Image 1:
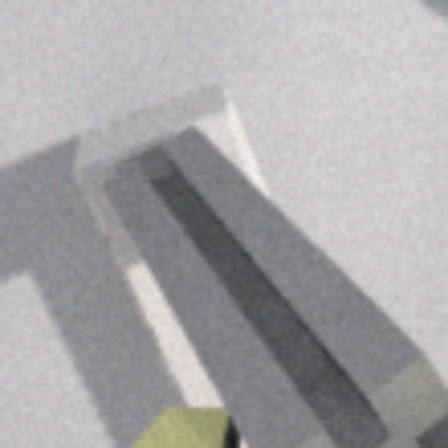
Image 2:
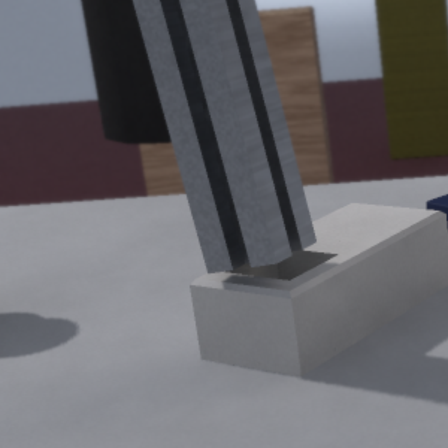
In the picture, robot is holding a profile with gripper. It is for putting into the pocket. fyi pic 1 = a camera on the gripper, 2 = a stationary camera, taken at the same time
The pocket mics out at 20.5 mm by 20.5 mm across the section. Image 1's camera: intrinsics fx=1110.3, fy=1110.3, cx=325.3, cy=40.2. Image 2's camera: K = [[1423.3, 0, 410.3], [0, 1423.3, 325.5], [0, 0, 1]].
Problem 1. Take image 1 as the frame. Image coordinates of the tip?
[175, 196]
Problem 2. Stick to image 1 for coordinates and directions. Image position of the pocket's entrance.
[190, 221]
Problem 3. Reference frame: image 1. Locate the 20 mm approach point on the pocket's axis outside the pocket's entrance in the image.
[194, 262]
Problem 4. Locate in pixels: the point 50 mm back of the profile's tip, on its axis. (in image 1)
[248, 293]
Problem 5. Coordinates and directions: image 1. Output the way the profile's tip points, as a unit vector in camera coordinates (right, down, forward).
[-0.34, -0.16, 0.93]
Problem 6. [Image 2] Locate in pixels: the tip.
[263, 257]
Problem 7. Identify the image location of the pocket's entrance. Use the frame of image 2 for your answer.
[282, 263]
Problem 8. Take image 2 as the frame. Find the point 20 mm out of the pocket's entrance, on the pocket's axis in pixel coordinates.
[271, 185]
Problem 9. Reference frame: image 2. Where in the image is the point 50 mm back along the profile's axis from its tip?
[209, 56]
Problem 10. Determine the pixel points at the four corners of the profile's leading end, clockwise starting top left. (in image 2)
[208, 273], [250, 252], [317, 242], [277, 263]
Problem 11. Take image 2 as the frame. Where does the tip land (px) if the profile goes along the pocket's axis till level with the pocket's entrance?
[265, 272]
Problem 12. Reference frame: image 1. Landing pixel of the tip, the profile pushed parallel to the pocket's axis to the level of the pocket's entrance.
[174, 189]
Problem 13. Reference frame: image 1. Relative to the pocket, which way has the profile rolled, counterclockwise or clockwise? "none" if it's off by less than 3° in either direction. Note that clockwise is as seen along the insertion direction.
Counterclockwise
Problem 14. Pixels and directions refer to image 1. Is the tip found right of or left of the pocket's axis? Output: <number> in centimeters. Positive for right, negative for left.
-0.23
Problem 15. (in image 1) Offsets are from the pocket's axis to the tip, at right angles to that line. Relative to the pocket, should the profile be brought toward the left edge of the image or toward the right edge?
It should be brought toward the right edge.
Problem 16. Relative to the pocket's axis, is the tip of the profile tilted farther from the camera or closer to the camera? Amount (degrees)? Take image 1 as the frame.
Farther, 2°
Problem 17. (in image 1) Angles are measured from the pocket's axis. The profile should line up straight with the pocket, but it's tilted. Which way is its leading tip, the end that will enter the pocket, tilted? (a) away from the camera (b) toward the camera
a
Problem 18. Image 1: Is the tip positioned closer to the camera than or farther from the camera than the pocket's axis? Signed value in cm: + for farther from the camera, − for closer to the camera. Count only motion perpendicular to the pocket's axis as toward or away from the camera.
-0.68
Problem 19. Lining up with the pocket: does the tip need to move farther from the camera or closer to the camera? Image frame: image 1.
Farther
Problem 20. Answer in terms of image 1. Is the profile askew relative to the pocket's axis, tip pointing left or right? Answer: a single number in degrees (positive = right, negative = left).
-11
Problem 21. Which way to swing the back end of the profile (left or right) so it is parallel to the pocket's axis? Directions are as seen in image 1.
Left
